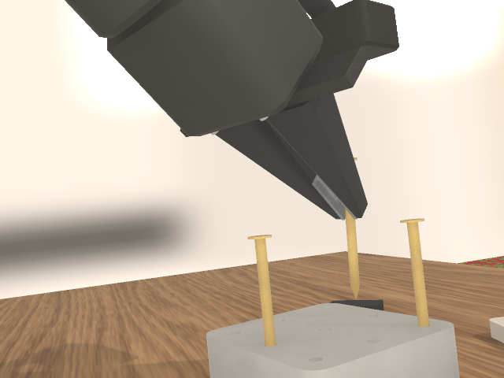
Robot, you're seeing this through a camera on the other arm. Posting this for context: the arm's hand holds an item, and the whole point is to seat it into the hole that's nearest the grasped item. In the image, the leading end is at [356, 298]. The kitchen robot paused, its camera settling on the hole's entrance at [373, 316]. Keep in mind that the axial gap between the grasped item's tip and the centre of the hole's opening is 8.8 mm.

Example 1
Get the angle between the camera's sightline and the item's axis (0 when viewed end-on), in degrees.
69

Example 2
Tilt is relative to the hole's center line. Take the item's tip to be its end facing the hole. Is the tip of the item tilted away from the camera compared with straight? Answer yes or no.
yes

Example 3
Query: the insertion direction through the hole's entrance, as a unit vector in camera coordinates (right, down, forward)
[0.10, 0.99, -0.03]

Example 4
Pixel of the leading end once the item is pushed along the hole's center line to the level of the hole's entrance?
[357, 314]

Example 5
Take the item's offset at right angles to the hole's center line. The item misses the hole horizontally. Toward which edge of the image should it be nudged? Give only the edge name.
right

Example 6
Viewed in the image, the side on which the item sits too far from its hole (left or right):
Left

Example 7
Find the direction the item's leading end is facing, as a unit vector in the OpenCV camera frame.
[0.10, 0.99, 0.13]

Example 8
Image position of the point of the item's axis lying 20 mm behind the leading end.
[353, 263]

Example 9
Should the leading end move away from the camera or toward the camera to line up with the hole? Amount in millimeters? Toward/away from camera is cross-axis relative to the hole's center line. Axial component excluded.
Hard to tell from this view: somewhere between 9.0 mm toward and 1.0 mm away. A closer look or another angle would help.

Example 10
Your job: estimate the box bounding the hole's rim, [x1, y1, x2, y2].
[367, 314, 378, 317]

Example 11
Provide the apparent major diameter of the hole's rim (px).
11

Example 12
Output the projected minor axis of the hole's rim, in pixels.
2

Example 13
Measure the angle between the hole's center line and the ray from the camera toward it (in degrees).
77

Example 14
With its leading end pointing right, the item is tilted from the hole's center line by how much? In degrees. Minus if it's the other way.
-2

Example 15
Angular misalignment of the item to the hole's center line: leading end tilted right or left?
Left

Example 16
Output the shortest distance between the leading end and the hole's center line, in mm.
10.1
